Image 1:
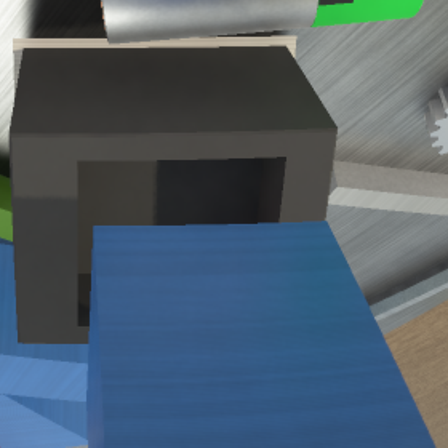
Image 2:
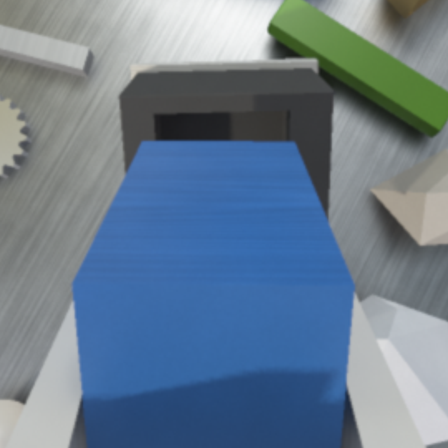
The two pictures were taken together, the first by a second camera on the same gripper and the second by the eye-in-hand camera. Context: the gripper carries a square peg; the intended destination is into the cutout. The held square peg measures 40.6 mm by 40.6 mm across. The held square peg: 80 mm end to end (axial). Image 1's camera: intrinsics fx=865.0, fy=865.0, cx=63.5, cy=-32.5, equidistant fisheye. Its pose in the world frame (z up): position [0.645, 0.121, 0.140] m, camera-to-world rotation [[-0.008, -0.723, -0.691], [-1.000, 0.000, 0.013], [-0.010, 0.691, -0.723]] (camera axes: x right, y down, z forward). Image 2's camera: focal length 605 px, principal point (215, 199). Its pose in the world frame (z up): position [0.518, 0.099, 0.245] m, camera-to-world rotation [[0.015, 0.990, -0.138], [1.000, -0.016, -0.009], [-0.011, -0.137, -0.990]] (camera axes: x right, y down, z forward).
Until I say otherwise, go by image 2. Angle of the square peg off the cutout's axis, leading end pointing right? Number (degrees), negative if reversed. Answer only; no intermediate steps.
0.8
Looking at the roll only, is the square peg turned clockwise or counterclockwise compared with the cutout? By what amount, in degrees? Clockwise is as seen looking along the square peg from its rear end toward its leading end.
Clockwise, 1.4 degrees
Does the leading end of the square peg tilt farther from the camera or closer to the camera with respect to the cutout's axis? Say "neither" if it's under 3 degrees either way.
neither
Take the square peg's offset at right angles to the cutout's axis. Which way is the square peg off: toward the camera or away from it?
Away from the camera, 2 mm.
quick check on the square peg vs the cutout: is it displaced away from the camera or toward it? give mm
away from the camera, 2 mm
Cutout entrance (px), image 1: (178, 247)
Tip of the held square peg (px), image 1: (201, 317)
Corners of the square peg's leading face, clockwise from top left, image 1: (93, 225), (326, 220), (293, 391), (86, 398)
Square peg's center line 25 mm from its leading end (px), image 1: (222, 412)
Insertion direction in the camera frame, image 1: [0.02, -0.27, 0.96]
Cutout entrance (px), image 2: (223, 177)
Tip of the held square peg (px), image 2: (218, 212)
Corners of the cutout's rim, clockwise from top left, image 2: (153, 113), (290, 110), (287, 235), (161, 238)
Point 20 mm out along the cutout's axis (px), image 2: (223, 198)
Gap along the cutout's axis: 26 mm
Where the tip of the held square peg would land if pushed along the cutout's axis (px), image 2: (217, 182)
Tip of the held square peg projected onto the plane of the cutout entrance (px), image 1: (186, 240)
